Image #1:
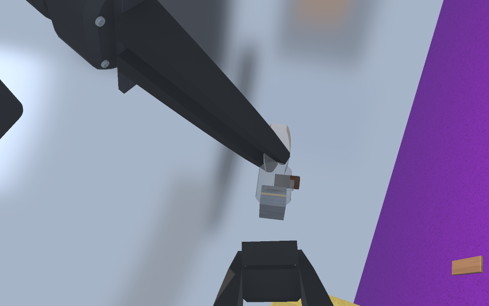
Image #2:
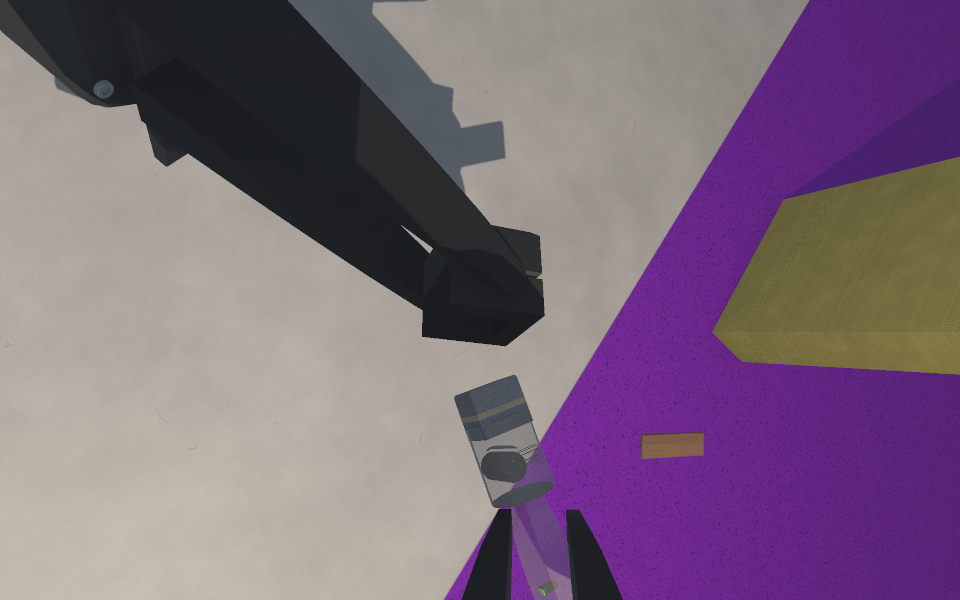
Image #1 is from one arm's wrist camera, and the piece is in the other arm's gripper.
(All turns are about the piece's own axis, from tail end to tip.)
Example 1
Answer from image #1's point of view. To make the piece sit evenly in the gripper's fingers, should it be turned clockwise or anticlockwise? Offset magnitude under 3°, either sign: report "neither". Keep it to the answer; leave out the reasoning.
clockwise

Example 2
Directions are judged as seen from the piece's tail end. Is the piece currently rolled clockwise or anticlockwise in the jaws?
clockwise

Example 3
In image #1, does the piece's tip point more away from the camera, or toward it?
toward
